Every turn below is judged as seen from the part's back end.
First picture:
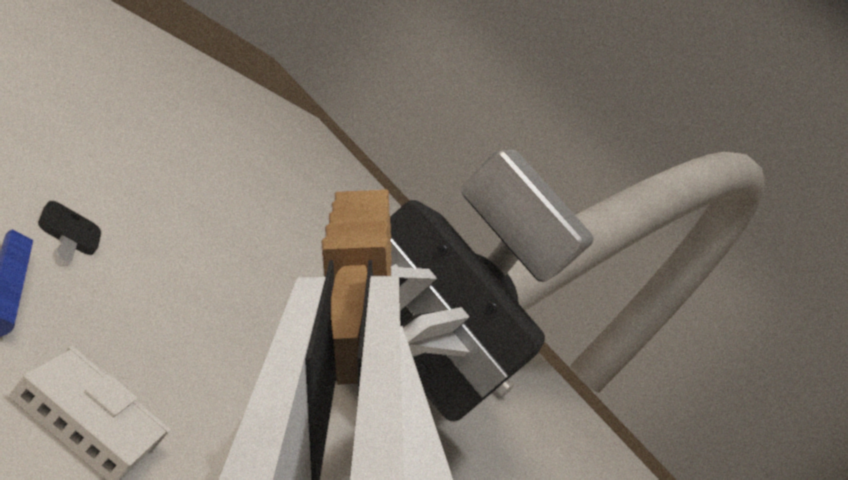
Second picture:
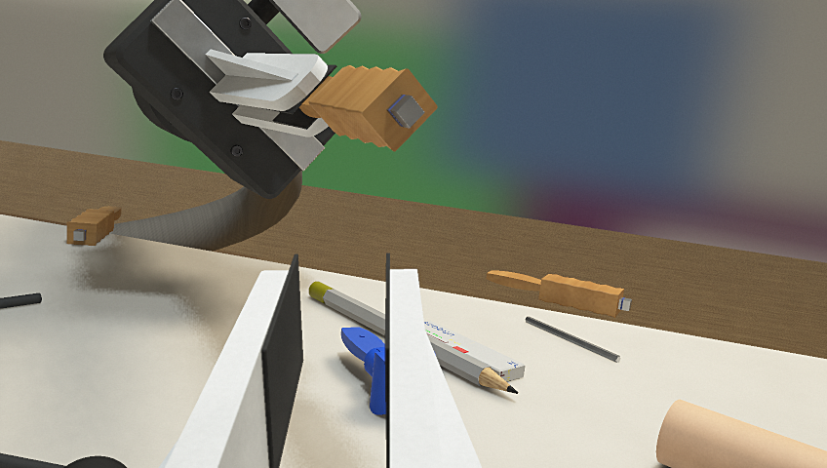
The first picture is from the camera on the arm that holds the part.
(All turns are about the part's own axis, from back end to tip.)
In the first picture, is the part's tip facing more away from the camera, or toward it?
Away
